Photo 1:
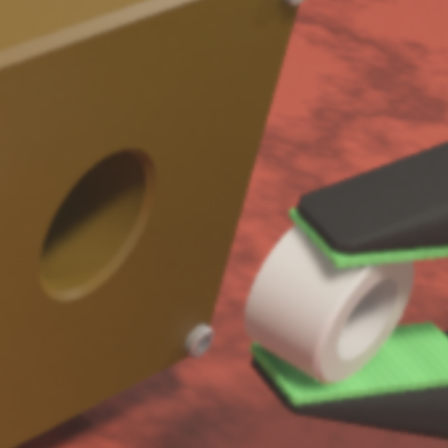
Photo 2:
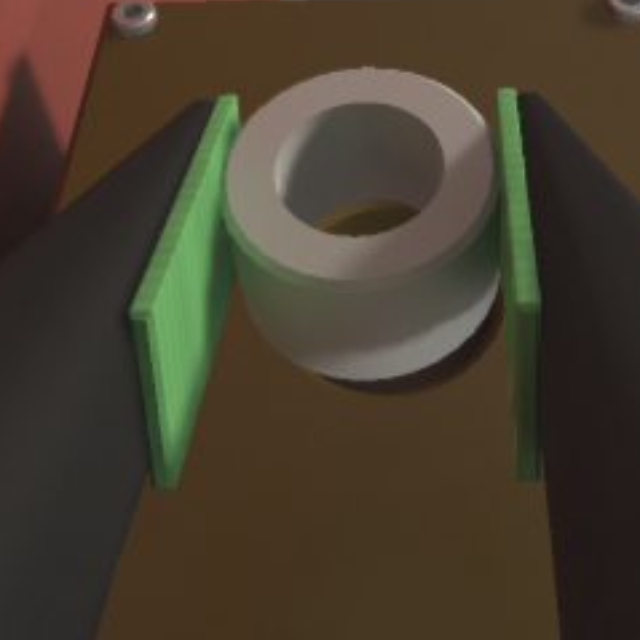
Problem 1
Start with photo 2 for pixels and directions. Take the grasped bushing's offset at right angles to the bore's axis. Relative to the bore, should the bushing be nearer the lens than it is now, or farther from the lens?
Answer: Farther
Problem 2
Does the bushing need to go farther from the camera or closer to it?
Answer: Farther from the camera, by 15 mm.
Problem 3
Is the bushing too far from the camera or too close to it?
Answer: Too close to the camera, by 15 mm.
